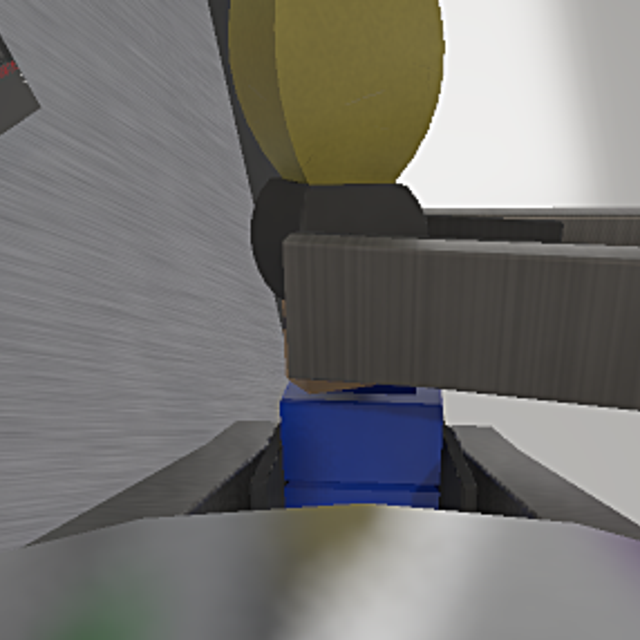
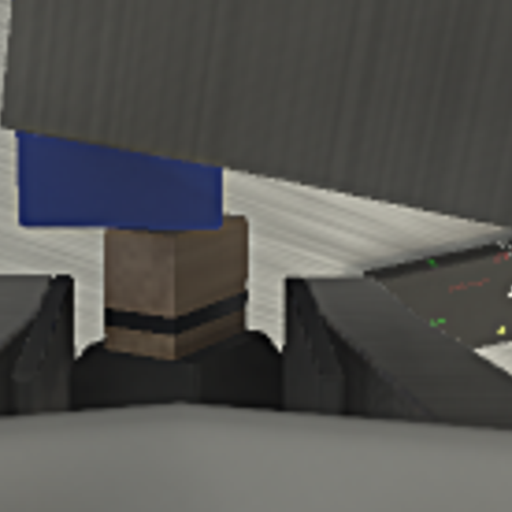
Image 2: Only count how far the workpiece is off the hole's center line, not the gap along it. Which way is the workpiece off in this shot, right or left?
It's off to the right.
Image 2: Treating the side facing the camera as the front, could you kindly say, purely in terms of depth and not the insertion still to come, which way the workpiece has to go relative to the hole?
Toward the front
